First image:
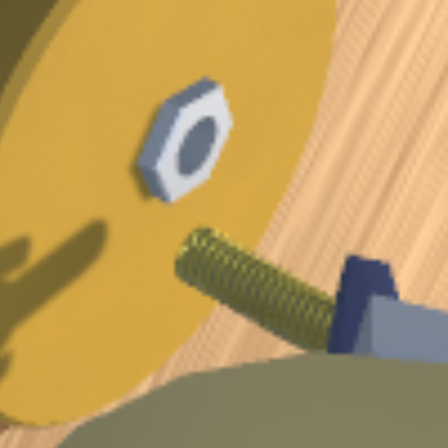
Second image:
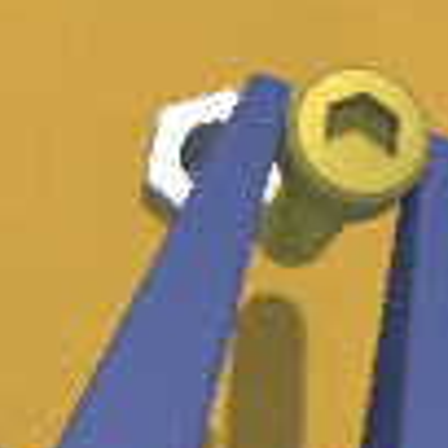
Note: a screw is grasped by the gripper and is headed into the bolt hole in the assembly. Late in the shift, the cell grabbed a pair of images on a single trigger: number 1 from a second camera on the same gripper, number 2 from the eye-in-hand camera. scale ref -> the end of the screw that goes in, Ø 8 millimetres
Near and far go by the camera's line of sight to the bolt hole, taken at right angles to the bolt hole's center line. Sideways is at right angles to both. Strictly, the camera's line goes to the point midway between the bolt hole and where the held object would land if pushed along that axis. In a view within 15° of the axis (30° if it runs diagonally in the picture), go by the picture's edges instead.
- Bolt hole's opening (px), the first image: (196, 146)
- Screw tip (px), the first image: (192, 251)
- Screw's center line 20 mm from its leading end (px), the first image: (322, 326)
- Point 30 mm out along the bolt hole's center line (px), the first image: (393, 250)
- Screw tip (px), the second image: (291, 231)
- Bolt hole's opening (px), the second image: (218, 156)
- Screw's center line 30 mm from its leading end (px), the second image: (362, 130)
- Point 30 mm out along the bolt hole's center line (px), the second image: (266, 43)
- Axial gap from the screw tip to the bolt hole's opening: 7.3 mm
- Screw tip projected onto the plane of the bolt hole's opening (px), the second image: (278, 250)
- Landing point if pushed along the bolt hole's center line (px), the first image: (146, 226)
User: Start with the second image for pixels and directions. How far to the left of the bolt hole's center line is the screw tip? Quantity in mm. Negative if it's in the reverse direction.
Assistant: -10.4
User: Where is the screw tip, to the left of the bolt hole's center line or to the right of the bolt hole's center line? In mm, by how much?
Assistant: Right, 10.4 mm
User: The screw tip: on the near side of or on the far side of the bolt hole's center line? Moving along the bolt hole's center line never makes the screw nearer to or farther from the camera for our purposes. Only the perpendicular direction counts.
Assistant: Near side
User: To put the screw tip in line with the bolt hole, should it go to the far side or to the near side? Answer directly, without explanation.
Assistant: Far side
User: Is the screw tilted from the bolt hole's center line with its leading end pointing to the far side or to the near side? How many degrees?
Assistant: 0°
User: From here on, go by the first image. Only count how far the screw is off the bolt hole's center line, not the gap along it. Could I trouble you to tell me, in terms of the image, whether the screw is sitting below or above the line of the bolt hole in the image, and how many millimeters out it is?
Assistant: Below, 12.1 mm
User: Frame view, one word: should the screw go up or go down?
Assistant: up
